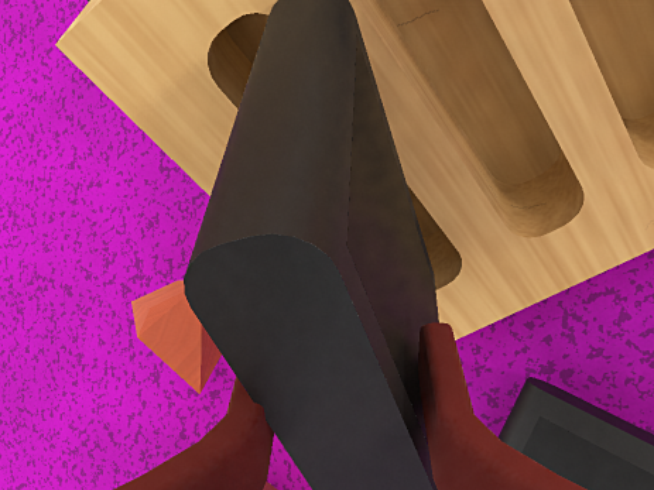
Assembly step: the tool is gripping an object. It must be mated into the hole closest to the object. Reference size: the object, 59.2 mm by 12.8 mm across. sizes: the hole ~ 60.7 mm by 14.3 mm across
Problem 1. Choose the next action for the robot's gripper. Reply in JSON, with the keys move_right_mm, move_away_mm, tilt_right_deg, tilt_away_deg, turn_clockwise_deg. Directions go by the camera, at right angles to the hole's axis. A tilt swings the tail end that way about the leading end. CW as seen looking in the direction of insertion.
{"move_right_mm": -2.1, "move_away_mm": 1.4, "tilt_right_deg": 1, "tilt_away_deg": 1, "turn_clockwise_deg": -18}
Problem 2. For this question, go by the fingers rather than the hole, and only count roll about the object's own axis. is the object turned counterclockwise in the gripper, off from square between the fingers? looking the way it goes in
yes
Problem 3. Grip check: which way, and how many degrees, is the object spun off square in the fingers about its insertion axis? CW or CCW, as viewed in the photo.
CCW 18.1°
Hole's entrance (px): [350, 178]
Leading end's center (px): [363, 173]
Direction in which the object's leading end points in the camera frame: [0.02, -0.71, 0.71]
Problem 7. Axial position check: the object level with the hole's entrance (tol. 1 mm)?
Yes
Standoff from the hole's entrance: 0.9 mm
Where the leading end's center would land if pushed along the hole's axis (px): [363, 170]
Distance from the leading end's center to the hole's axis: 2.6 mm
